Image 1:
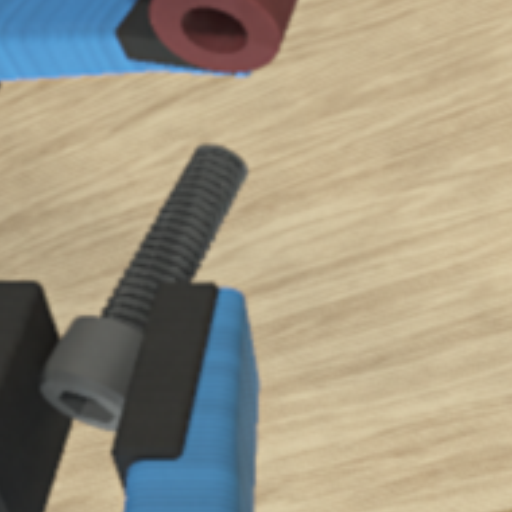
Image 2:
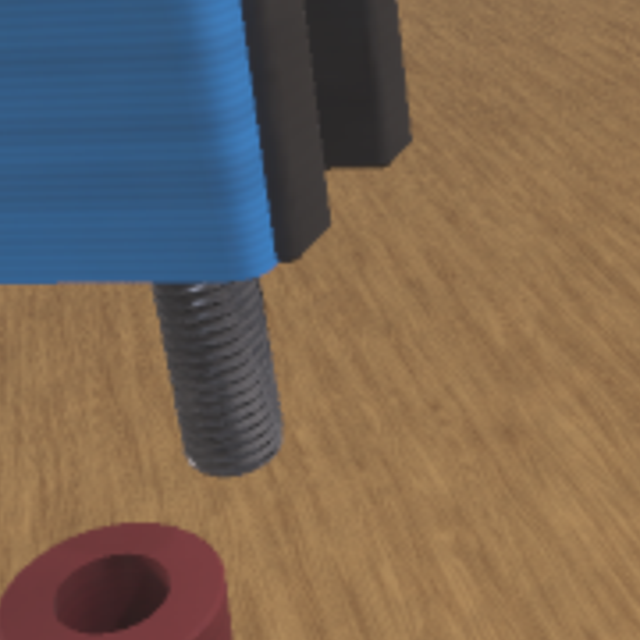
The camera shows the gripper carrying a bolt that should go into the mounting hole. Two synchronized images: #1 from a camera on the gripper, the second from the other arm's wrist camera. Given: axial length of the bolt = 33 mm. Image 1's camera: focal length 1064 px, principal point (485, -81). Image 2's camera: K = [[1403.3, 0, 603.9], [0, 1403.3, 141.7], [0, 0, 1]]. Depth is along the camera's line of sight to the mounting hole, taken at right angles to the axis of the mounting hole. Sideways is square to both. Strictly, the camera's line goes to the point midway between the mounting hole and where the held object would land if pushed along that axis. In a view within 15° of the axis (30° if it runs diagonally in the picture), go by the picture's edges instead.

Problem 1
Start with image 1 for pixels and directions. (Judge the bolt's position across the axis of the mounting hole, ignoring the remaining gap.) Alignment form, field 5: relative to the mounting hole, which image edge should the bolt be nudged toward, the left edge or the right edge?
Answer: Left edge
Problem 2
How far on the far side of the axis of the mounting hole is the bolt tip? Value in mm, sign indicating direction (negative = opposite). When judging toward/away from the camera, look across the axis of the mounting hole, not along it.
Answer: 7.9
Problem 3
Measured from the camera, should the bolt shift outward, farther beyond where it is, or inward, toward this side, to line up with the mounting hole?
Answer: Inward
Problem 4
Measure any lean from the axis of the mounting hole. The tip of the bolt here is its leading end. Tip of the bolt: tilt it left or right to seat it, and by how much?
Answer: Left by 7.0°
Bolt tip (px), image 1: (222, 161)
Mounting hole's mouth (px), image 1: (214, 30)
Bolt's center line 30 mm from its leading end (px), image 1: (103, 377)
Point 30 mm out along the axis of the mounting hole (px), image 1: (129, 224)
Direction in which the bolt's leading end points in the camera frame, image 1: [0.27, -0.64, 0.72]
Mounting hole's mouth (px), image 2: (112, 592)
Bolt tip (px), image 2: (235, 444)
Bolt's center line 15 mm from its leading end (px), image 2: (209, 298)
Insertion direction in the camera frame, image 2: [-0.03, 0.91, 0.42]
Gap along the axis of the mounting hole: 13.4 mm
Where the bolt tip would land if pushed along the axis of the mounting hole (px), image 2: (248, 573)
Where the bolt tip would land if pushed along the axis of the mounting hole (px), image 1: (252, 82)
